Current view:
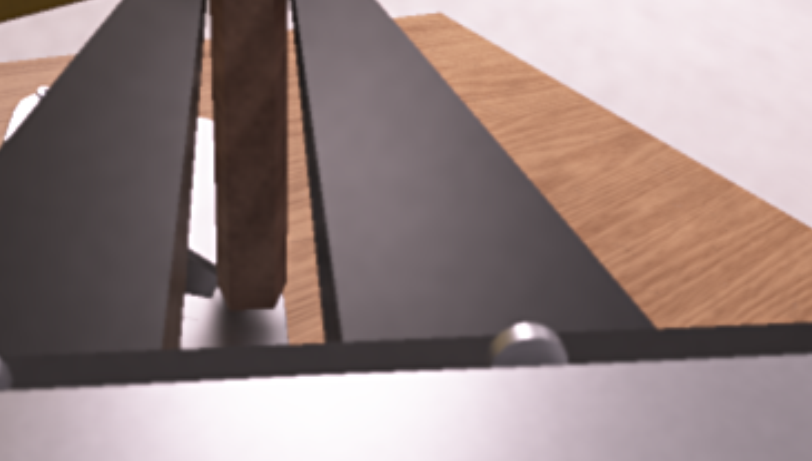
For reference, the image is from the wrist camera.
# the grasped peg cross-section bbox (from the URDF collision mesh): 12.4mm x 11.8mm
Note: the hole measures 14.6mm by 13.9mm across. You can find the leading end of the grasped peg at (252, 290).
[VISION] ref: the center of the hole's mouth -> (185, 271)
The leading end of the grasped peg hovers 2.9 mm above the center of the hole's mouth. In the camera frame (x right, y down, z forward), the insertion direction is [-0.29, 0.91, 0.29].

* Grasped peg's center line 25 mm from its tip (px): (250, 164)
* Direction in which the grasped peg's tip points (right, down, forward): [-0.02, 0.94, 0.34]
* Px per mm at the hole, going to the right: 5.6
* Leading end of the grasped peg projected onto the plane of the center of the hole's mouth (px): (247, 303)
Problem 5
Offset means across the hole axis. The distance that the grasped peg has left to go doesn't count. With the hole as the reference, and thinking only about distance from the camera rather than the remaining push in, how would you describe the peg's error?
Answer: Closer to the camera than the target
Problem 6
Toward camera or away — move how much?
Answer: 3.5 mm away from the camera.
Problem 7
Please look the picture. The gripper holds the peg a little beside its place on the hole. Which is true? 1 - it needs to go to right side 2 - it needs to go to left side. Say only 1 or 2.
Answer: 2
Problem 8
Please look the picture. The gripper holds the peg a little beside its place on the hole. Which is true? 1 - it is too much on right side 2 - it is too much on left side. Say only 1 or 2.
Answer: 1
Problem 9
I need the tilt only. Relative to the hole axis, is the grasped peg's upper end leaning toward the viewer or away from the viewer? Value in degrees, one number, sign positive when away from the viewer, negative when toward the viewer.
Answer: -3.4
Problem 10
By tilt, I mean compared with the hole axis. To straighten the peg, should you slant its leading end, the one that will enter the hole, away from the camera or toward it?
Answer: toward
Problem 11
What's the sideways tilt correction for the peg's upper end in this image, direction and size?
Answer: Right, 15.7°
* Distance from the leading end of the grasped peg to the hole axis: 12.7 mm
